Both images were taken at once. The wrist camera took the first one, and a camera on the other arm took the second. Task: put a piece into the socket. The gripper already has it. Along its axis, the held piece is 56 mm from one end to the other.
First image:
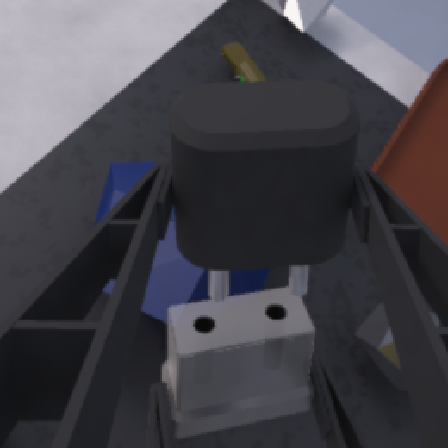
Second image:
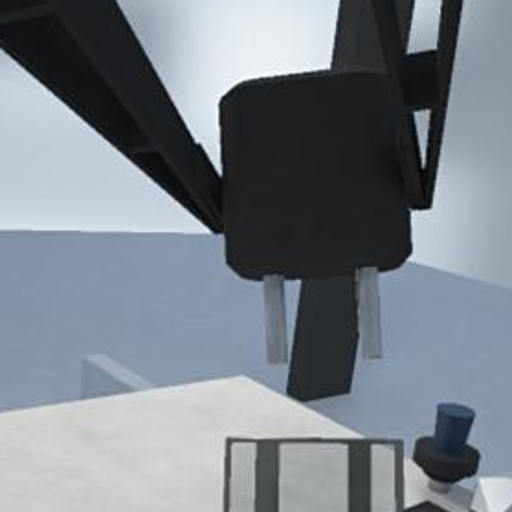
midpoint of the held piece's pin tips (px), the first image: [258, 292]
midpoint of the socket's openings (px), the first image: [240, 318]
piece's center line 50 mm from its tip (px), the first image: [264, 127]
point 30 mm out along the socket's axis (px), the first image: [246, 224]
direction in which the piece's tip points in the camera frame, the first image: [-0.03, 0.85, 0.53]
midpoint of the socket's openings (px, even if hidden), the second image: [313, 440]
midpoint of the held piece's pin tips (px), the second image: [324, 362]
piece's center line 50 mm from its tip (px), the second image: [311, 117]
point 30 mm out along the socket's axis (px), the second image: [315, 300]
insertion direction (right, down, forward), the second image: [-0.01, 0.99, -0.15]
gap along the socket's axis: 15.2 mm
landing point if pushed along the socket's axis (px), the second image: [323, 437]
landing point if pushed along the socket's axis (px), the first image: [255, 339]

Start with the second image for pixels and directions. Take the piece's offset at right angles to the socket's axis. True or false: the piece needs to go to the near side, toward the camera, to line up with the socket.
False

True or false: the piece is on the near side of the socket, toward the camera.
True

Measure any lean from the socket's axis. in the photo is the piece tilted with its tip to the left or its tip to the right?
right

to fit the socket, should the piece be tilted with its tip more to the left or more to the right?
left

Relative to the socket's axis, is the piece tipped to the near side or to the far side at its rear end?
near side

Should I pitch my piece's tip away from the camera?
No.

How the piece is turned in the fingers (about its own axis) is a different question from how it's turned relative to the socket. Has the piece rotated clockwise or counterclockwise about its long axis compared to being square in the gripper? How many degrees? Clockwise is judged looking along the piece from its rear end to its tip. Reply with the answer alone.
counterclockwise, 5°

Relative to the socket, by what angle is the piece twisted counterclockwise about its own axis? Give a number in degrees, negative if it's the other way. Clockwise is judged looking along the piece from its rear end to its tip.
-10

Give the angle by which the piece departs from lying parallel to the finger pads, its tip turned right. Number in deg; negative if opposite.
0

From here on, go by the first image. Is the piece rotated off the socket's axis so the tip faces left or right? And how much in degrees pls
right, 2°

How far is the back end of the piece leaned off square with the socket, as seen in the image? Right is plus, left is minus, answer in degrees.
-2°
